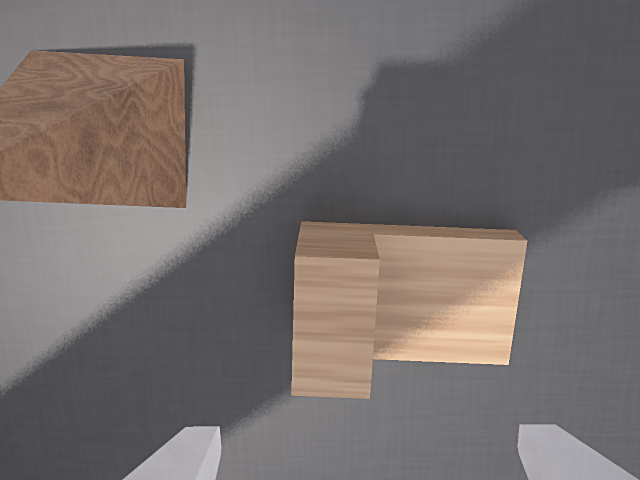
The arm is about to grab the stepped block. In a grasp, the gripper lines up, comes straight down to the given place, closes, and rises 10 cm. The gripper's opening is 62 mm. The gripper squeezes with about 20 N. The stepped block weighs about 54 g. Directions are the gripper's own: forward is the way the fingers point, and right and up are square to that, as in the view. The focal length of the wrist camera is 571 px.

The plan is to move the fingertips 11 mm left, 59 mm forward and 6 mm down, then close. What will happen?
The fingers miss it, and close on air.
